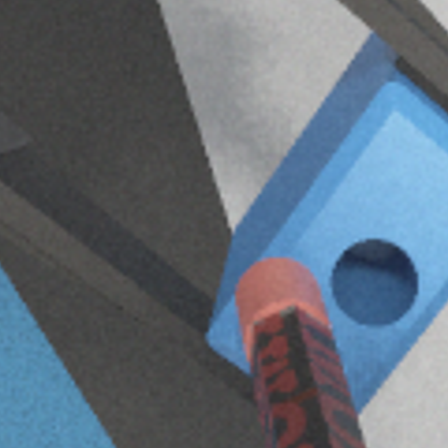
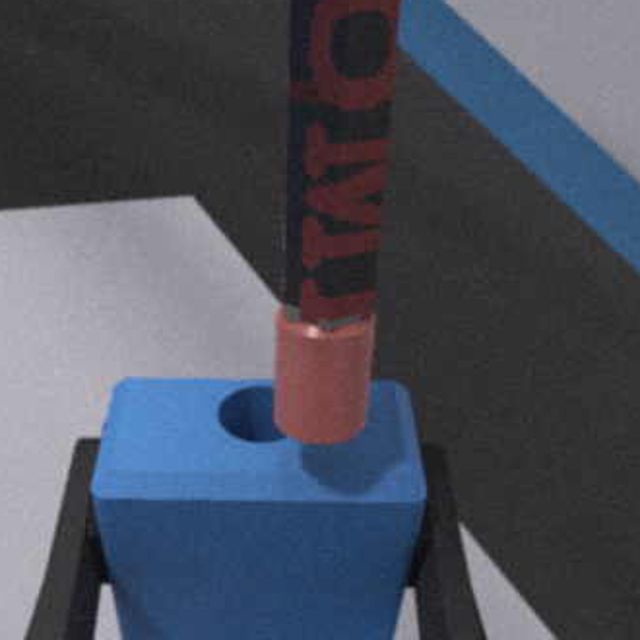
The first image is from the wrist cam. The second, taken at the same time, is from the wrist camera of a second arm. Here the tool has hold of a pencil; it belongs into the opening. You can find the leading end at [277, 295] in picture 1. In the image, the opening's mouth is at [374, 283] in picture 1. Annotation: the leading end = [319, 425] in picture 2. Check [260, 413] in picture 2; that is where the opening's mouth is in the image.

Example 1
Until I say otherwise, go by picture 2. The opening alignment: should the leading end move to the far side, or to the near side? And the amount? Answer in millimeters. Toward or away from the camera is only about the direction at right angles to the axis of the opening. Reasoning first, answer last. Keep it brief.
Picture 2: leading end at [319, 425], opening at [260, 413]
Picture 1: leading end at [277, 295], opening at [374, 283]
Let g be the gap along the axis, d the offset away from picture 2's camera, and s the offset to the right in picture 2
s ≈ 7.3 mm
In picture 2 it looks -1.2 mm out along the axis: 0.75 g + 0.66 d - 0.03 s = -1.2
In picture 1 it looks -12.1 mm across the axis (right is positive): 0.76 d - 0.65 s = -12.1
Solving: g = 7.2 mm, d = -9.7 mm
Answer: Far side, 9.7 mm
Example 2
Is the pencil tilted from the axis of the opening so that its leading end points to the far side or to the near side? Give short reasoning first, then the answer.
If it were straight, the pencil would be seen about 48° from end-on
It's seen about 58° from end-on
Its tail end leans 58 - 48 = 10° to the far side, so its leading end points to the near side
Answer: Near side
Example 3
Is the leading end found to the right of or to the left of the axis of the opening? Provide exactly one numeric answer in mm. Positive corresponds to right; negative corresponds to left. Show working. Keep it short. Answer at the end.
Leading end at [319, 425], opening at [260, 413]
Gap along the axis ≈ 7.2 mm
Pushed straight in, it lands at [315, 469]
Its miss has a component of 57.5 px right
Scale that way ≈ 7.92 px/mm
Offset = 57.5 / 7.92 = 7.3 mm
Answer: 7.3
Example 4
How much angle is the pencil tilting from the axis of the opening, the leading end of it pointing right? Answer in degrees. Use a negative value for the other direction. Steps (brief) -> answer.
Leading end at [319, 425]
30 mm back along its center line: [334, 156]
If it were straight, that would be at [340, 177]
The difference has a component of 4.6 px left
At about 10.87 px/mm, that's 4.6 / 10.87 = 0.4 mm
Its tail end leans asin(0.4 / 30) = 1° that way, so its leading end points right
Answer: 1
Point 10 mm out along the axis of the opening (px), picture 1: [375, 308]
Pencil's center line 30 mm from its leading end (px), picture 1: [305, 408]
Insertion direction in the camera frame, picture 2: [-0.02, 0.72, 0.69]
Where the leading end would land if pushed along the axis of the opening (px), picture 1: [280, 277]
